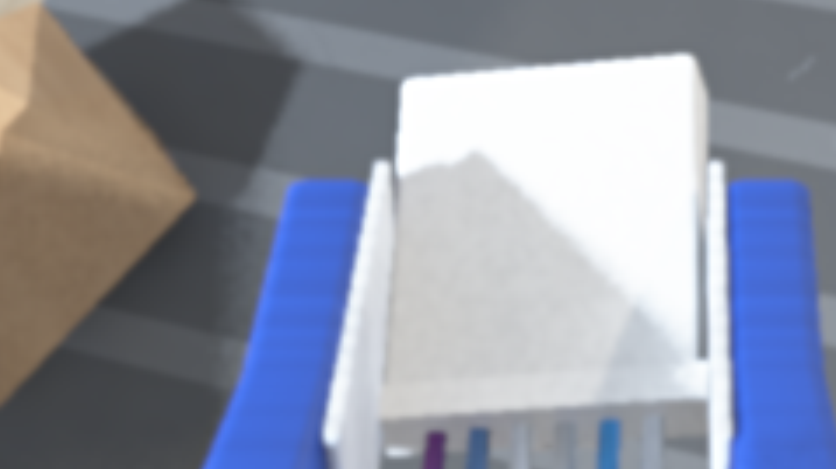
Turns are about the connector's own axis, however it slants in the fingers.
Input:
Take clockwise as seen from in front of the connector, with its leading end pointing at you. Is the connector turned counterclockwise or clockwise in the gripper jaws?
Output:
clockwise
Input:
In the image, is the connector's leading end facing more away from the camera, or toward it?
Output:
away
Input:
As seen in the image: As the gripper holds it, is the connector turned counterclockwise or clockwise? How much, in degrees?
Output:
10 deg counterclockwise
